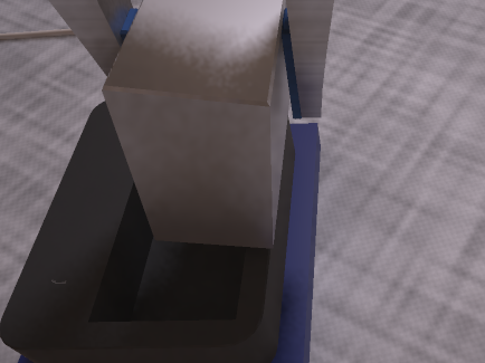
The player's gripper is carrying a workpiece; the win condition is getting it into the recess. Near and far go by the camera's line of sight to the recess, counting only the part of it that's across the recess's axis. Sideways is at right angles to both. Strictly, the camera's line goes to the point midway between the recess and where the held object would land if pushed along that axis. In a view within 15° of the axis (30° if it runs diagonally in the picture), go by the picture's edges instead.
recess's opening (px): x=189, y=203
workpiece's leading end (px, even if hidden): x=232, y=153
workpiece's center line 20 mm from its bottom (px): x=225, y=88
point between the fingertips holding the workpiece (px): x=232, y=108
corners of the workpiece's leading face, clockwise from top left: x=202, y=79, x=289, y=88, x=271, y=248, x=158, y=240
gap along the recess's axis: 4 mm
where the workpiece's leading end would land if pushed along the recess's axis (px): x=237, y=166
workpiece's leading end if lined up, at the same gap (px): x=183, y=192
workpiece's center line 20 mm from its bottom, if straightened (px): x=210, y=89

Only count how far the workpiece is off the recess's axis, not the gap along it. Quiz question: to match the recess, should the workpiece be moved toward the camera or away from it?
Toward it

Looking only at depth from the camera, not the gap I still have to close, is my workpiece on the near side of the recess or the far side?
It's on the far side.

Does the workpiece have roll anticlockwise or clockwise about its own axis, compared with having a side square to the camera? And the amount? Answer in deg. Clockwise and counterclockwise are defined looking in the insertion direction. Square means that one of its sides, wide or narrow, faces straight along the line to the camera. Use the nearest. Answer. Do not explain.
12° clockwise

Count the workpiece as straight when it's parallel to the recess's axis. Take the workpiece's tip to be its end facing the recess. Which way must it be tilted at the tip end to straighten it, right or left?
right

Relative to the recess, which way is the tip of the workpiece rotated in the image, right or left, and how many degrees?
Left, 9 degrees

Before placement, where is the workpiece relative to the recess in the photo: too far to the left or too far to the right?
It's too far to the right.

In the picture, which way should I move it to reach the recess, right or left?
left
